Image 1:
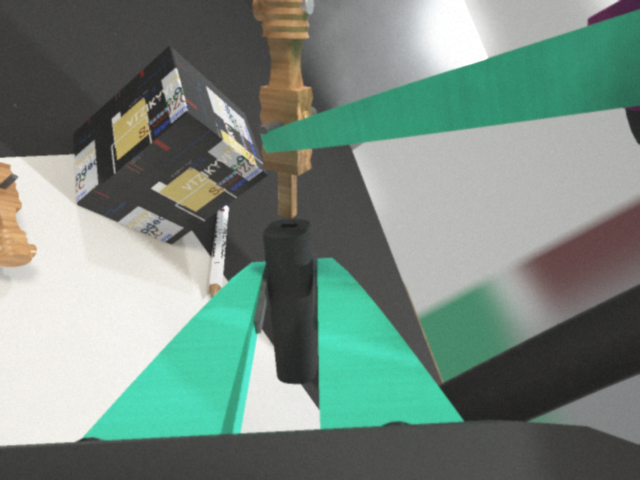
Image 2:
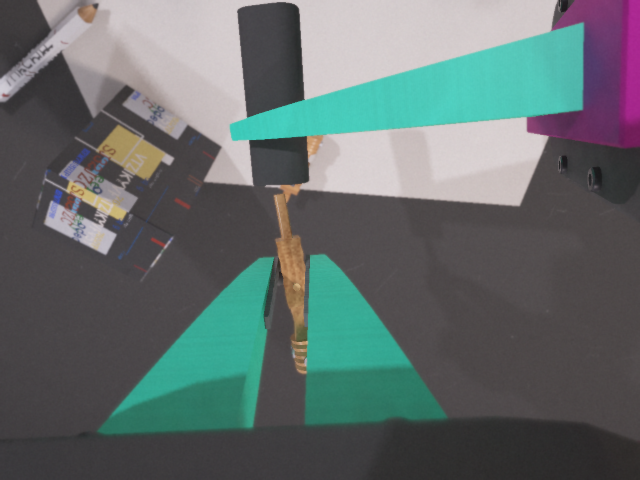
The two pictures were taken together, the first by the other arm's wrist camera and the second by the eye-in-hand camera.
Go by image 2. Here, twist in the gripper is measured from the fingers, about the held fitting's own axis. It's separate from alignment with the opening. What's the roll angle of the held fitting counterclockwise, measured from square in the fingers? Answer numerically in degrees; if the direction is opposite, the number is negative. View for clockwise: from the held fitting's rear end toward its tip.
-8
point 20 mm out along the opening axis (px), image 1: (283, 154)
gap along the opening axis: 3.3 mm
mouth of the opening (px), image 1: (289, 225)
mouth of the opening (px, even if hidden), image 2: (276, 183)
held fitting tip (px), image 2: (279, 194)
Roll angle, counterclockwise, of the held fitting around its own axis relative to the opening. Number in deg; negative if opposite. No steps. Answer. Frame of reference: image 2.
-19
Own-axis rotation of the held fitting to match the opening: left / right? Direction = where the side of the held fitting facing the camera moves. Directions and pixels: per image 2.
left
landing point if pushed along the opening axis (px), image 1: (288, 226)
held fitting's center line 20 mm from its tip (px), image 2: (291, 259)
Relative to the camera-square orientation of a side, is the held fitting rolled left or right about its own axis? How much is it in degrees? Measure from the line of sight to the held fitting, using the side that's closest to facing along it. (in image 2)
Unclear from this view: probably between 12 degrees left and 21 degrees right. I'd look again from closer, or from another side.
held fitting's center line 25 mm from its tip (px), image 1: (286, 123)
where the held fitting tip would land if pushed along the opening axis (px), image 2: (278, 183)
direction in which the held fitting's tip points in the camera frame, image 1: [-0.02, 0.88, 0.48]
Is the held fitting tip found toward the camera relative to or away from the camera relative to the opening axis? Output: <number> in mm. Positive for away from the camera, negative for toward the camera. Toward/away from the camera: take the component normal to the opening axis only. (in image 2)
-0.2
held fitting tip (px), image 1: (287, 215)
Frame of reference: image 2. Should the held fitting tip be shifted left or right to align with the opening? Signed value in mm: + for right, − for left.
-0.7
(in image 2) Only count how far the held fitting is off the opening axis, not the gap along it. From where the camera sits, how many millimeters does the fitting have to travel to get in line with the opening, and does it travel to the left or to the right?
0.7 mm, to the left
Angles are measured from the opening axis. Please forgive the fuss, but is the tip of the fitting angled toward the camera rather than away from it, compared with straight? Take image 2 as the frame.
No
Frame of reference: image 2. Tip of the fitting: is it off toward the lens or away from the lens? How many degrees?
Away from the lens, 7°
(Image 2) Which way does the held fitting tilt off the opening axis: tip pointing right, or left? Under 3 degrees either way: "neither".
left
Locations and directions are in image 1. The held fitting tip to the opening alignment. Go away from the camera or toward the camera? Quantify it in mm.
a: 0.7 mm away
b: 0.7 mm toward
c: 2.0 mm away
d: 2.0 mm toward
a
